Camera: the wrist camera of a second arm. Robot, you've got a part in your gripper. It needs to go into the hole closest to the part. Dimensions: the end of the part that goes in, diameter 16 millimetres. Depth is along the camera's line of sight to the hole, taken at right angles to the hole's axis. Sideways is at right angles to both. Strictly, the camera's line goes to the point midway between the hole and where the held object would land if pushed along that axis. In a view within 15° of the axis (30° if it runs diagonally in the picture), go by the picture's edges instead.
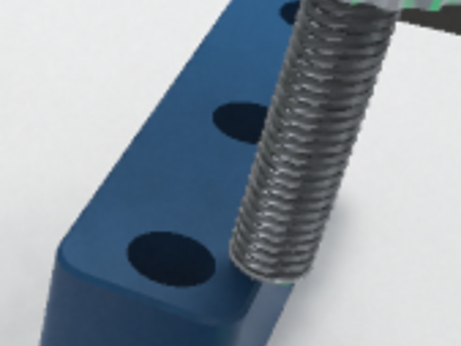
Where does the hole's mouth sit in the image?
(171, 258)
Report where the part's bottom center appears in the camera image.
(268, 259)
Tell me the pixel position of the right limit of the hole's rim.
(215, 270)
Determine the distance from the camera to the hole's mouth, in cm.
28.9 cm
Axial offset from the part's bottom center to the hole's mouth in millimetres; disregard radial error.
2 mm
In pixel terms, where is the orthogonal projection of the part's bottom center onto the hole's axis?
(173, 249)
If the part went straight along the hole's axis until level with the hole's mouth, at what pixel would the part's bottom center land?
(266, 268)
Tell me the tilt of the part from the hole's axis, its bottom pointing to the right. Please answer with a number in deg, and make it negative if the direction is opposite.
-1
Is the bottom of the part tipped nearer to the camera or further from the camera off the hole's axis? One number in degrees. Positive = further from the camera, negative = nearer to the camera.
1
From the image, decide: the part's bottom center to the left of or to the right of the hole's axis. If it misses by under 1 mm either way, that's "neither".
right
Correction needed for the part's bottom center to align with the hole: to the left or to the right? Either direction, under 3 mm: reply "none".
left
